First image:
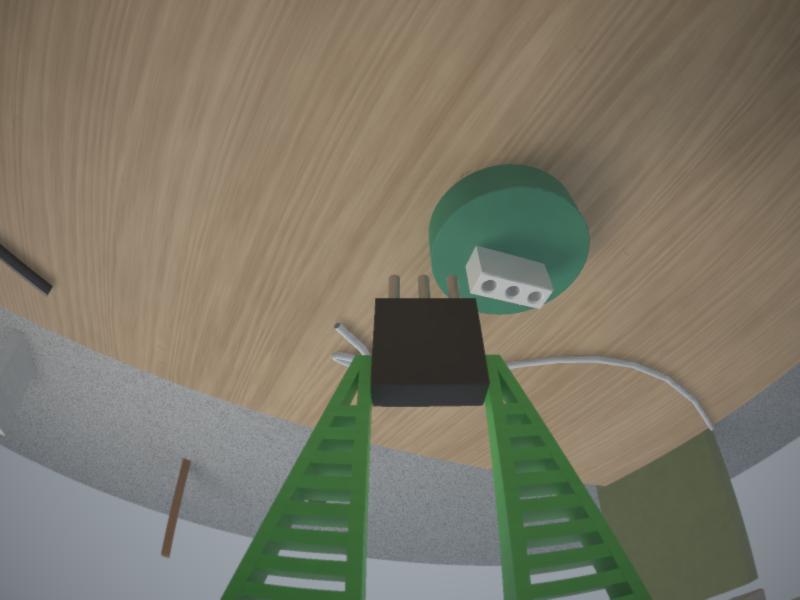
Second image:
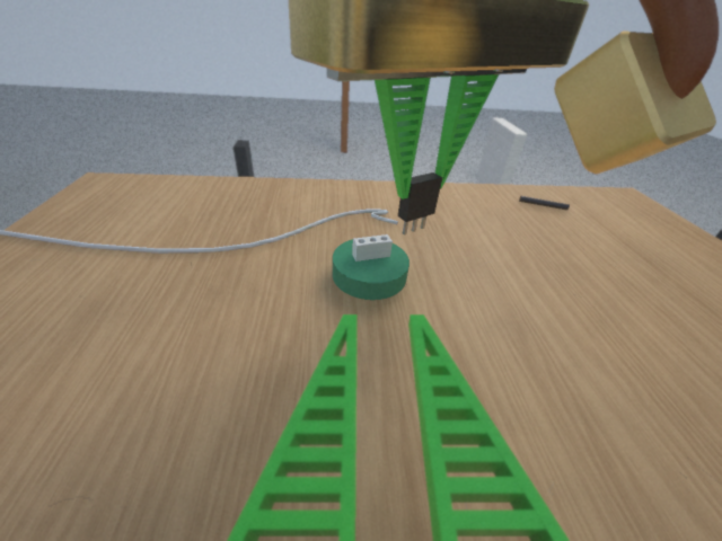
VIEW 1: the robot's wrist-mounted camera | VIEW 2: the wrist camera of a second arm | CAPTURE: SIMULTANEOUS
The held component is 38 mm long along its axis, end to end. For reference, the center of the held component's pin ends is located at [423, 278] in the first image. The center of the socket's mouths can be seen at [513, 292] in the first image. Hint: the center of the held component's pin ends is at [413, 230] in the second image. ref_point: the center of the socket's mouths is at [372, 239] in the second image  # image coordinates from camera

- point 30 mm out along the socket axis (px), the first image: [533, 373]
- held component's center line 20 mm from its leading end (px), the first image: [426, 334]
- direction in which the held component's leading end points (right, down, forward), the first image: [0.00, -0.70, 0.71]
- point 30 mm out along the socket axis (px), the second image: [376, 198]
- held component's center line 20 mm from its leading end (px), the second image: [418, 204]
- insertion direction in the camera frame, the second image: [-0.06, 0.79, 0.61]
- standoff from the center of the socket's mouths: 3.6 mm
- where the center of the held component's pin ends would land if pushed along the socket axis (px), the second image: [412, 235]
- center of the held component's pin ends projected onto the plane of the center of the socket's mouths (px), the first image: [422, 270]
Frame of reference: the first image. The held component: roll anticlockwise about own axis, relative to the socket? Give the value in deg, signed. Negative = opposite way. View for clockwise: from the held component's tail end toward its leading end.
16
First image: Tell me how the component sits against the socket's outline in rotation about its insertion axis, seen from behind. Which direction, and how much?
Counterclockwise, 16 degrees
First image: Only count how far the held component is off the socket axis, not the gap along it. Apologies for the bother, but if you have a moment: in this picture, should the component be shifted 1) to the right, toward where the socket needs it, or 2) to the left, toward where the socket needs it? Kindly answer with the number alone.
1
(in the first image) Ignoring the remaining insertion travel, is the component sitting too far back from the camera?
No.
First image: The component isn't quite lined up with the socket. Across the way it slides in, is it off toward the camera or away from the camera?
toward
